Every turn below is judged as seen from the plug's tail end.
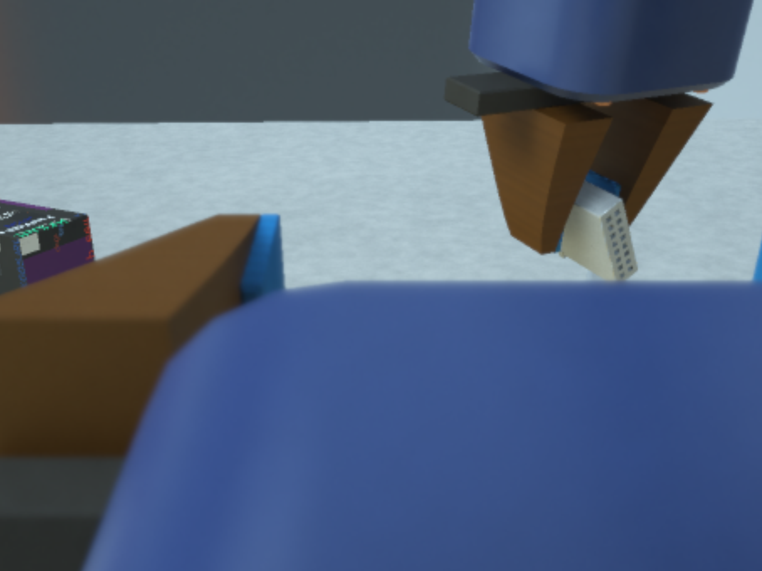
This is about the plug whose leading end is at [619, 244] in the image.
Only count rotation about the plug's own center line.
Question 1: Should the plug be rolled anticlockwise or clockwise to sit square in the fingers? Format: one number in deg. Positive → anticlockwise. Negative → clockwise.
28
